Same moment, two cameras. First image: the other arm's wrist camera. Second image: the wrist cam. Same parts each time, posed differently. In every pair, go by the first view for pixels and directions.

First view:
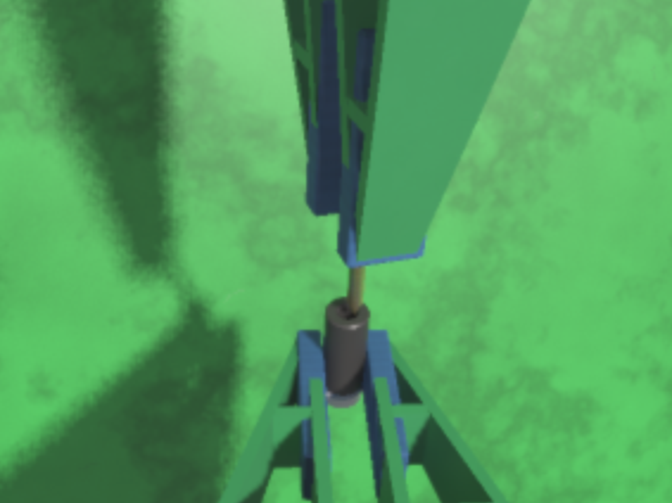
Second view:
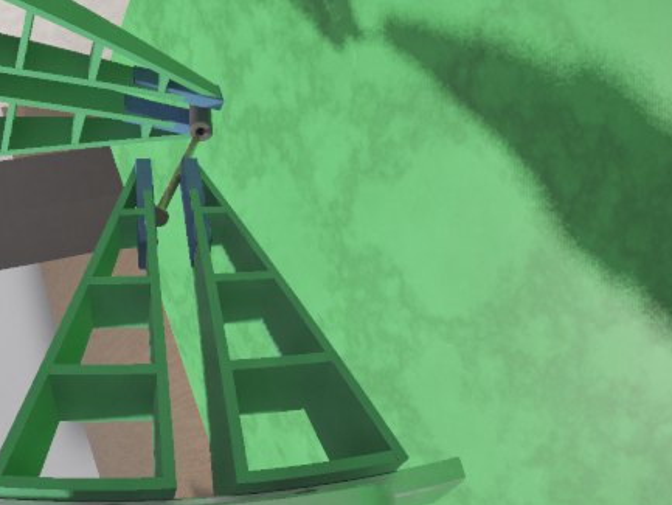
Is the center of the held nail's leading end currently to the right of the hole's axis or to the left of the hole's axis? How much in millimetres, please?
right, 1.2 mm
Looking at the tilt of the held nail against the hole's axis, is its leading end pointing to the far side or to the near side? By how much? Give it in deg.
far side, 15°
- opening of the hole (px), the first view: (347, 311)
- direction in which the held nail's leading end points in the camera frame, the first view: [0.04, 0.48, 0.88]
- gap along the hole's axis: 0.2 mm

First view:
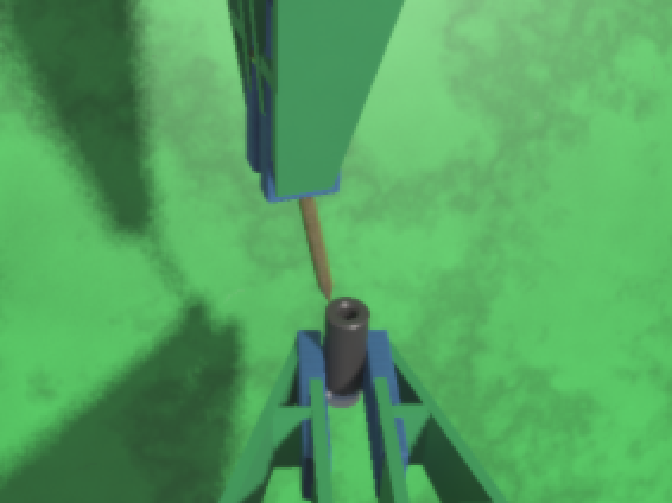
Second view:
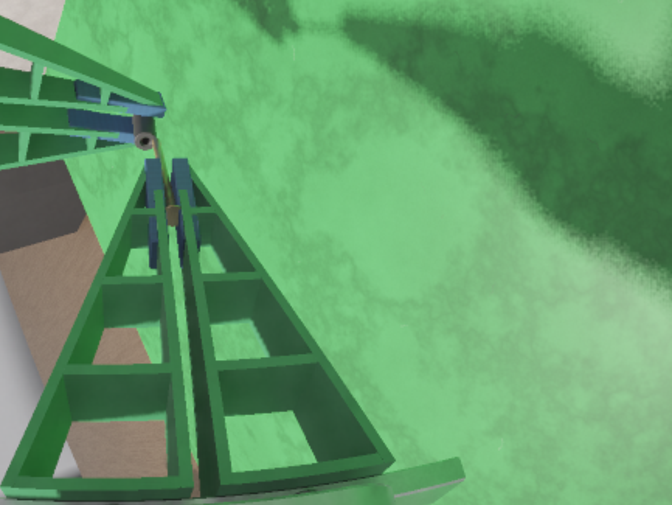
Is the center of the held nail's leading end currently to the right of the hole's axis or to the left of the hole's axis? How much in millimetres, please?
left, 3.7 mm
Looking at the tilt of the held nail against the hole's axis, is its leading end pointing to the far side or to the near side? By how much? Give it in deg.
far side, 3°
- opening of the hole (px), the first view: (347, 311)
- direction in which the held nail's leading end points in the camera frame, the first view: [0.20, 0.65, 0.73]
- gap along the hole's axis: 0.2 mm

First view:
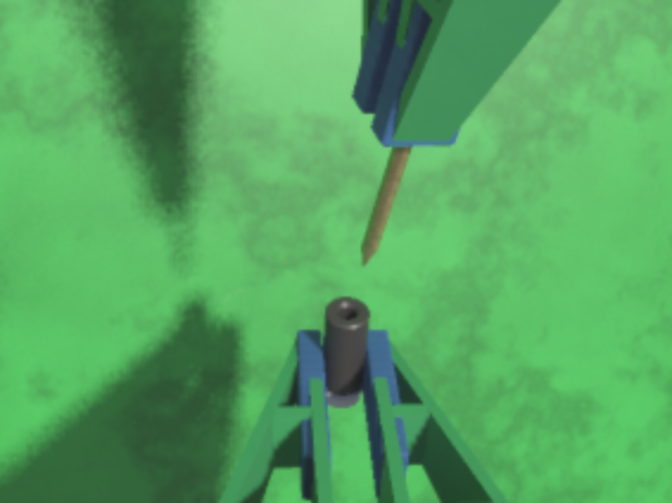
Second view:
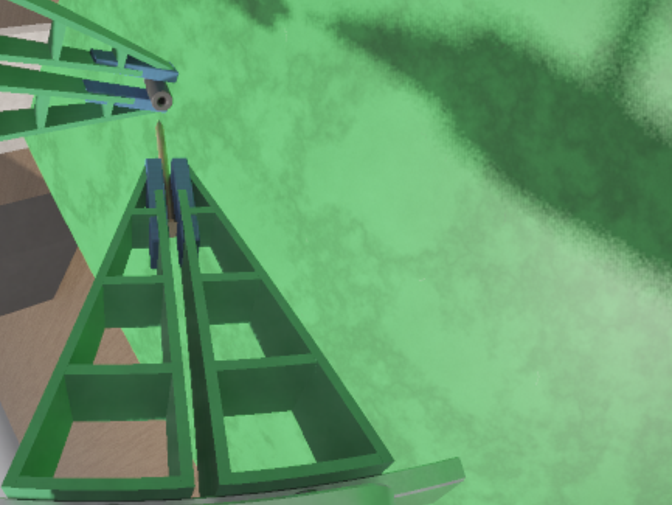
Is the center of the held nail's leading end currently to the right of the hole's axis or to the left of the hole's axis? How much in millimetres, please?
right, 2.2 mm
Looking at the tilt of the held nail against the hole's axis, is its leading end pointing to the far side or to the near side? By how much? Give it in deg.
far side, 1°
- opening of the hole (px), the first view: (347, 311)
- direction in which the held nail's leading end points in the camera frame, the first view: [-0.16, 0.65, 0.74]
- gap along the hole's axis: 14.9 mm

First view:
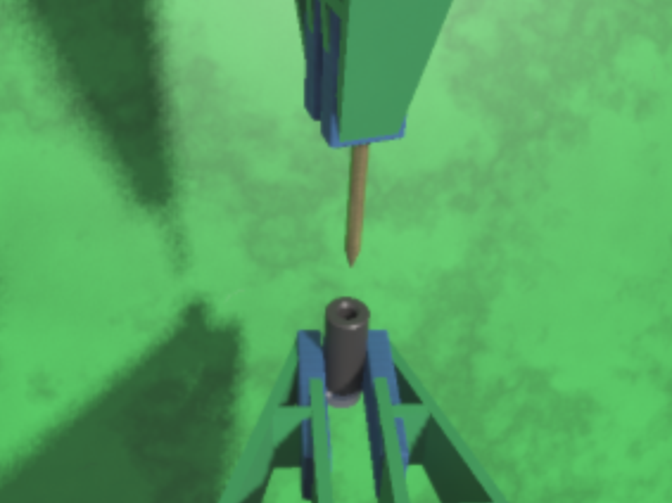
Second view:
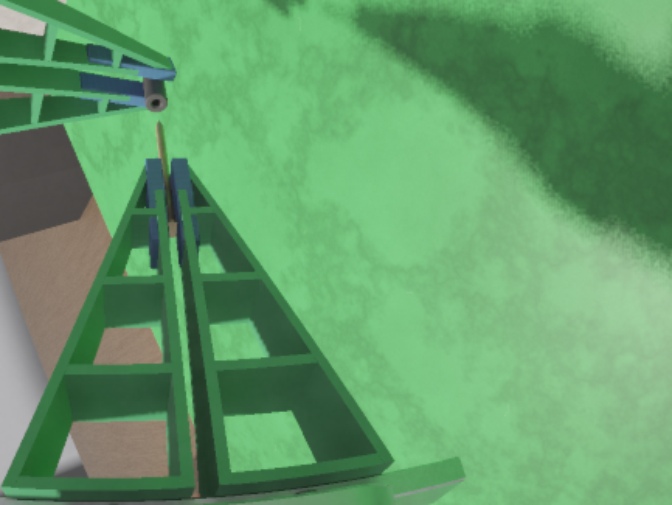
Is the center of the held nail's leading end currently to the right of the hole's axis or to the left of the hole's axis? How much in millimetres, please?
0.0 mm
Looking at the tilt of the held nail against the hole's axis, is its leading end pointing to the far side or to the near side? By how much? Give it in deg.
0°
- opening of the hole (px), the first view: (347, 311)
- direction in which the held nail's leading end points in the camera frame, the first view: [0.00, 0.69, 0.73]
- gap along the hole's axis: 11.2 mm
